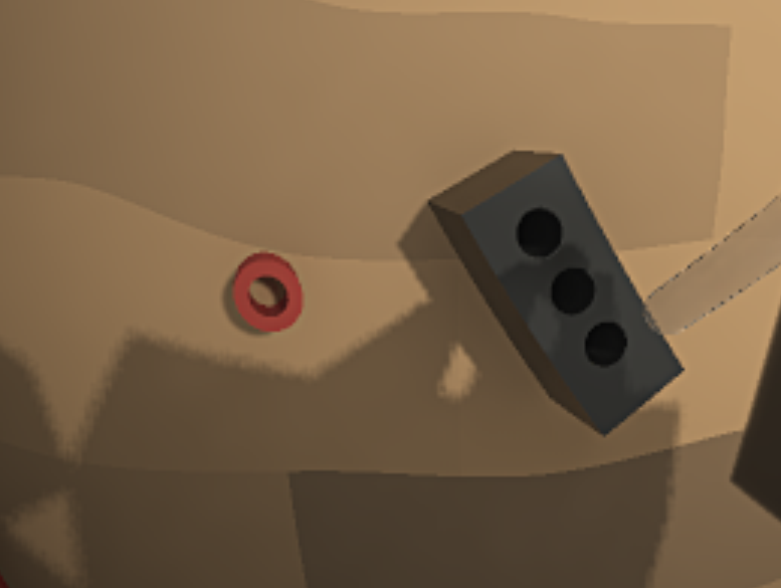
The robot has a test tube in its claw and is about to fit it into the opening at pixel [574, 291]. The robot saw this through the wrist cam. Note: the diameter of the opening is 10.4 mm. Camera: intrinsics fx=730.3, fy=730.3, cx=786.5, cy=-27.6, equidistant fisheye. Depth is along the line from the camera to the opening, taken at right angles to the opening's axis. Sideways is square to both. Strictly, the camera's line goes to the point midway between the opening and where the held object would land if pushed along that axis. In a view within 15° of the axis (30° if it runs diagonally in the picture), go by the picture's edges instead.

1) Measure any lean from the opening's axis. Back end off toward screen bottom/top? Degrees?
Toward screen top, 32°
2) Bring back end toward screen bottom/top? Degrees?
Toward screen bottom, 32°
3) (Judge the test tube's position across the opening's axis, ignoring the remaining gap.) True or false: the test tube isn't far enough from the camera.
False
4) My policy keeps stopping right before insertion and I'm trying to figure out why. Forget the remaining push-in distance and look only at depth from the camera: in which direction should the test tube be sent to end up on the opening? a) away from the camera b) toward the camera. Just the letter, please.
b
